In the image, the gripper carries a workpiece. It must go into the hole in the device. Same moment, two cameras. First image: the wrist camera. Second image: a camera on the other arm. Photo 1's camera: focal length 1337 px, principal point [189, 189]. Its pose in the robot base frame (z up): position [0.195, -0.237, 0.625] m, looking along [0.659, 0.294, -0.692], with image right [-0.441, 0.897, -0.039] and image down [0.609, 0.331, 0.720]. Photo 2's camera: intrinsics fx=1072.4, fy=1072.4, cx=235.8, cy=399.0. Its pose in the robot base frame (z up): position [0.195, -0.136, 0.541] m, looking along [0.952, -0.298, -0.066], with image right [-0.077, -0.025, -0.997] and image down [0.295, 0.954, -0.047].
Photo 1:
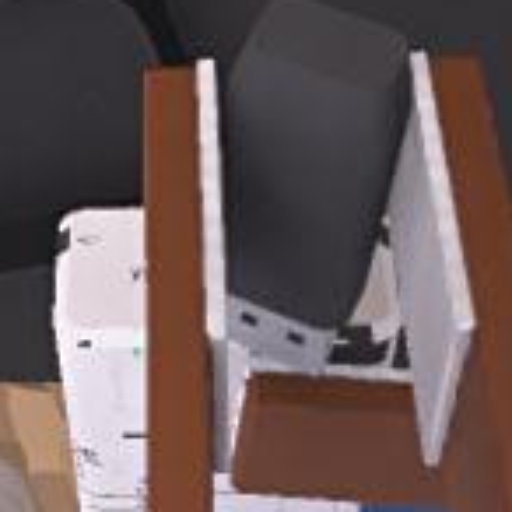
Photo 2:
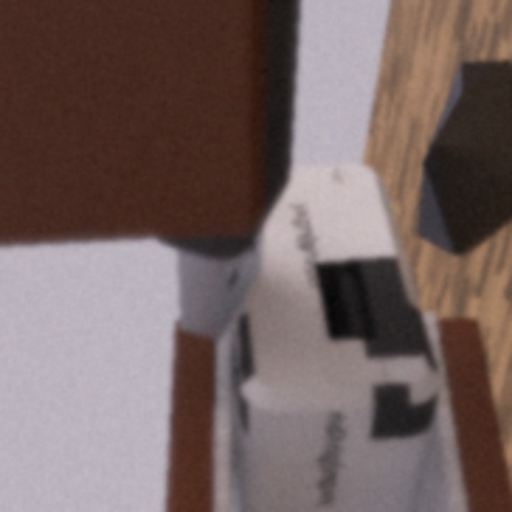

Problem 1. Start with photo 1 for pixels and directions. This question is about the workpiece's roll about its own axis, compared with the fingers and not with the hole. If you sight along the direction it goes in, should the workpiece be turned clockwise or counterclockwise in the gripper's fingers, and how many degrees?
Counterclockwise, 26 degrees
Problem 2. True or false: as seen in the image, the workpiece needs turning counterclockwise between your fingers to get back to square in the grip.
True
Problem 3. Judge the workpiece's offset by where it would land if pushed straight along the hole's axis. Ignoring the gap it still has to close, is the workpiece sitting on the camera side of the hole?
Yes
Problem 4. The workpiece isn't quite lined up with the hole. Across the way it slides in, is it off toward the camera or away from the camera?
toward
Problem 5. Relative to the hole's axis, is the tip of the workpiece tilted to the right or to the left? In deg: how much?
3 degrees left
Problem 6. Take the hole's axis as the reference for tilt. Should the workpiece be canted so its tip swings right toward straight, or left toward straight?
Right
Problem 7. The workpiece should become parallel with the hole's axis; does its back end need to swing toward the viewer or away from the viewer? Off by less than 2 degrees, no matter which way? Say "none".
none
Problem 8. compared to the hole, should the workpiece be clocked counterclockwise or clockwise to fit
counterclockwise
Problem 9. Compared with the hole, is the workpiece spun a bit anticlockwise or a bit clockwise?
clockwise
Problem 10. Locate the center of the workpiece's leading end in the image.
[275, 342]
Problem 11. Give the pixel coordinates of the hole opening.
[274, 252]
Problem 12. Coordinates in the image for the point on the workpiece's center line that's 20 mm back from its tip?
[295, 230]
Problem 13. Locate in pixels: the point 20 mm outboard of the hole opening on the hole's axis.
[283, 138]
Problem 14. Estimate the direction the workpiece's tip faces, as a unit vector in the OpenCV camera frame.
[-0.05, 0.64, 0.77]
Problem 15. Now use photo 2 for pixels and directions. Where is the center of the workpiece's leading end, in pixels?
[222, 297]
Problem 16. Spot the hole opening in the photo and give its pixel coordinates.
[344, 298]
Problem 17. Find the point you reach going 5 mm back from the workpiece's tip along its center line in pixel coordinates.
[222, 261]
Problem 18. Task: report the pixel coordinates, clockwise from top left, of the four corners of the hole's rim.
[312, 261], [359, 259], [378, 338], [328, 341]
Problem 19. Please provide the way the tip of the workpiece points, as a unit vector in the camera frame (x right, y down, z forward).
[-0.01, 0.65, 0.76]
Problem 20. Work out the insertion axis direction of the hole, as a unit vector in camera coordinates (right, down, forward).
[0.00, 0.69, 0.73]
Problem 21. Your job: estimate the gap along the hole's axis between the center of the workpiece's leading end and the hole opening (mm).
0
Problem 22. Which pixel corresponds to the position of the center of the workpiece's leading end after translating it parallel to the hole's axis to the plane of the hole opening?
[222, 300]
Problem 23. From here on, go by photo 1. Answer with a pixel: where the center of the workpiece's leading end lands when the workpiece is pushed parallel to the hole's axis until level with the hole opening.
[274, 344]
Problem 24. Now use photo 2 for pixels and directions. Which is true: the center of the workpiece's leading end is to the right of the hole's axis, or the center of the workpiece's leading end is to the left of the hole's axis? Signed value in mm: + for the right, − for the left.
-13
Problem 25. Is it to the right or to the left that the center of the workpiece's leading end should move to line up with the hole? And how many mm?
13 mm right
